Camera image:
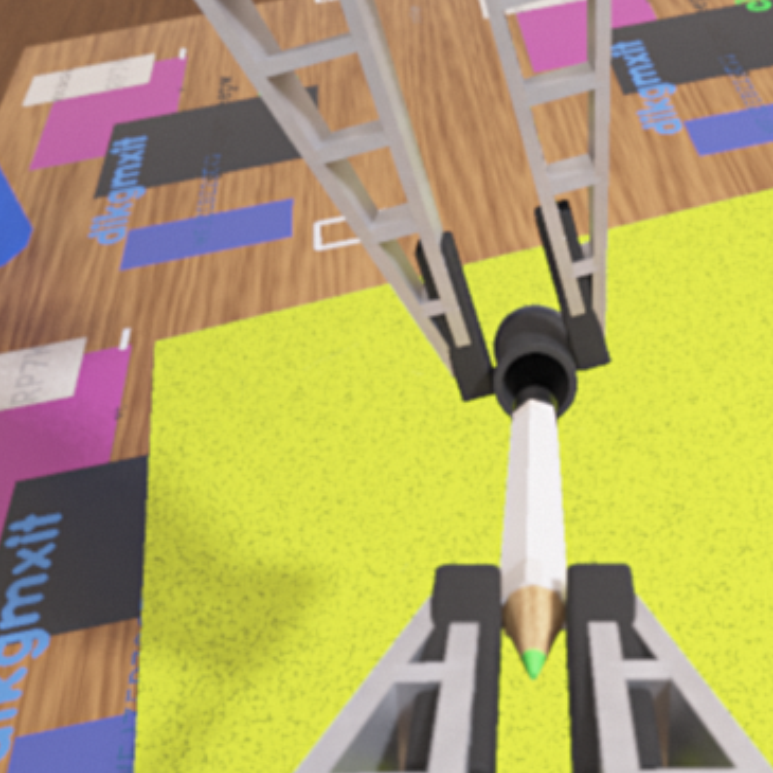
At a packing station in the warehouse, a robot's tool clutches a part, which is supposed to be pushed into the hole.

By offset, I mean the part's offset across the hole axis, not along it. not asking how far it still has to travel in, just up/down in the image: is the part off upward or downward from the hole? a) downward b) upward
a
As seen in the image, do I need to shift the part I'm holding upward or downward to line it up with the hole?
upward
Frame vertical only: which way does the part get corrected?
Toward the top
